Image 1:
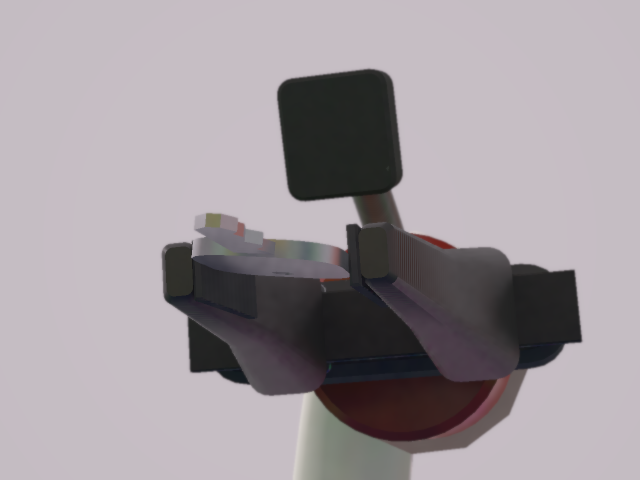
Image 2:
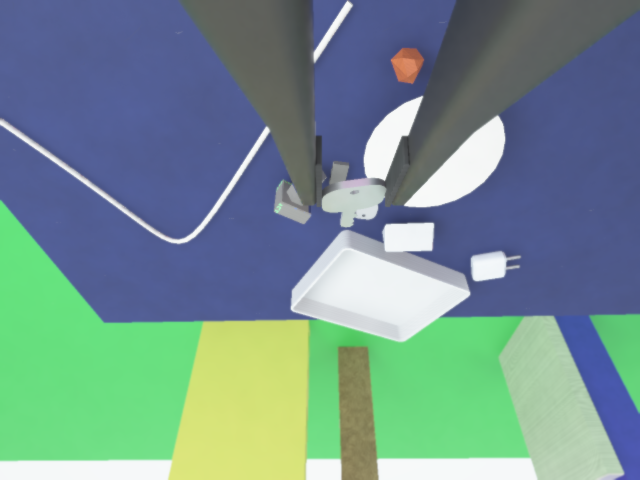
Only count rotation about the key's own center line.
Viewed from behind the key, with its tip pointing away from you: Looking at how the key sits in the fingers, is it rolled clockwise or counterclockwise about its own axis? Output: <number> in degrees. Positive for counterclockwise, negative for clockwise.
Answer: 8
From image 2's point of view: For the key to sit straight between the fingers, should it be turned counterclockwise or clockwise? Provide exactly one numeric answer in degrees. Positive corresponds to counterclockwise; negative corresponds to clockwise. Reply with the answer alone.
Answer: -8
